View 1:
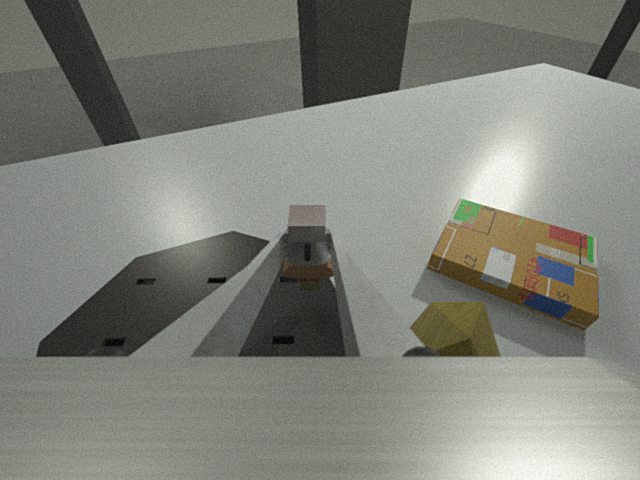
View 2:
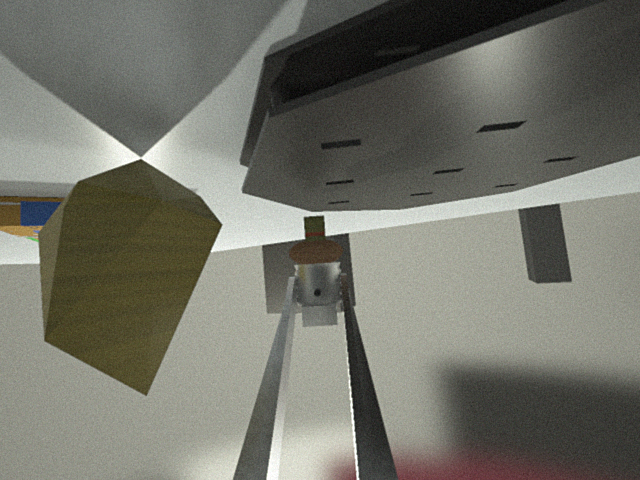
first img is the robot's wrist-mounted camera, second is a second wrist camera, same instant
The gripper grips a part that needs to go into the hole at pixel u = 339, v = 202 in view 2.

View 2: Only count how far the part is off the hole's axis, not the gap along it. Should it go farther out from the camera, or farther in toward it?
Farther out from the camera, 14.1 mm.
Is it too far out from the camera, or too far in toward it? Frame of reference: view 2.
Too far in toward the camera, 14.1 mm.
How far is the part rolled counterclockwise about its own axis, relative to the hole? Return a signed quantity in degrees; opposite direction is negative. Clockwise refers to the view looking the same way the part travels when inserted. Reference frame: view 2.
0
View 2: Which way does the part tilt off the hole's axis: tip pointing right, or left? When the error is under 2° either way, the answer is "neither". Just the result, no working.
neither
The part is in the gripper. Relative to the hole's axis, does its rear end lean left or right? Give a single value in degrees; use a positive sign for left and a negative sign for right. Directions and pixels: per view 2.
1
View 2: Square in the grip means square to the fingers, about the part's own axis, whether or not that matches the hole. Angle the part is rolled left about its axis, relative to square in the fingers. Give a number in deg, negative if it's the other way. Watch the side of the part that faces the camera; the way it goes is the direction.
0
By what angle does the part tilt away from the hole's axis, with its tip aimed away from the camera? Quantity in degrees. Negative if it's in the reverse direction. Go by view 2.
0
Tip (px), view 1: (309, 288)
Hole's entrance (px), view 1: (288, 279)
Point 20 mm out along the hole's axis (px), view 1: (285, 257)
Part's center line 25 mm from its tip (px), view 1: (308, 259)
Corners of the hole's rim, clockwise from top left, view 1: (279, 276), (298, 276), (298, 282), (279, 282)
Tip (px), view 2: (314, 216)
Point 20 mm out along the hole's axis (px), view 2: (342, 237)
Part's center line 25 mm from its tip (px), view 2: (317, 264)
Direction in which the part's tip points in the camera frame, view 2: [-0.07, -0.99, 0.08]
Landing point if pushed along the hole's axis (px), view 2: (312, 199)
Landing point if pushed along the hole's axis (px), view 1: (310, 297)
